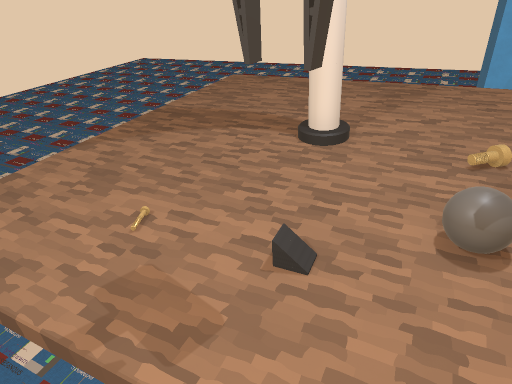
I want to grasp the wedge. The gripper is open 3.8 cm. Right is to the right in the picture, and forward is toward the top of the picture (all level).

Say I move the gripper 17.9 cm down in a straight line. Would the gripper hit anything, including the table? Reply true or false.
false
